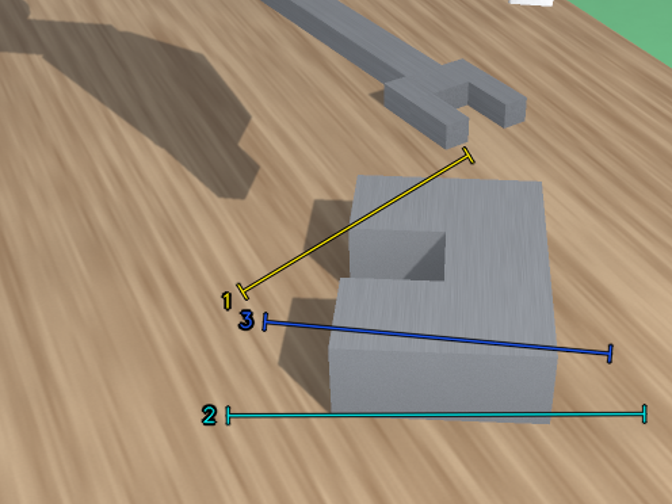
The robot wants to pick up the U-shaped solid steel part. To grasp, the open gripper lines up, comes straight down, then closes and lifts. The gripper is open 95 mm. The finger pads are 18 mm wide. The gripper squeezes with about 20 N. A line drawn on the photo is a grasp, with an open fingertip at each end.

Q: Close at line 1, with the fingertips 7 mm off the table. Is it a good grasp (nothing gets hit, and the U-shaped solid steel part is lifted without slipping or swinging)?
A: No
